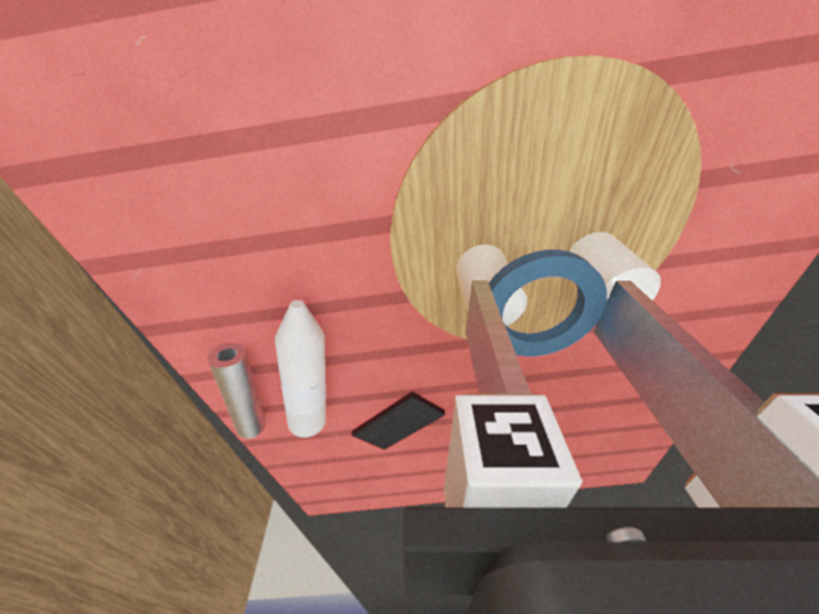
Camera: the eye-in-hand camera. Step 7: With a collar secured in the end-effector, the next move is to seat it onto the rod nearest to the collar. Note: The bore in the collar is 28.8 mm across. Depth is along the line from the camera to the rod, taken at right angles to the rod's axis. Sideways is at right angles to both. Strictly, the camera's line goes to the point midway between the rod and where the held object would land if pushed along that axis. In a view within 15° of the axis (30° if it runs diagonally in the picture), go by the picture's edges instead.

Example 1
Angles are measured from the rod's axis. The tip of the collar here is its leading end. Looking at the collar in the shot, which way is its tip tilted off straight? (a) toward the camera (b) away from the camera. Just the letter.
b
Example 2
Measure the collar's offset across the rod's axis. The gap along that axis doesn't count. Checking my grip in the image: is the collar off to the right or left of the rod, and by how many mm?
Right, 14.0 mm
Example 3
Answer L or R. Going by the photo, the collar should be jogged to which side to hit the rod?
L
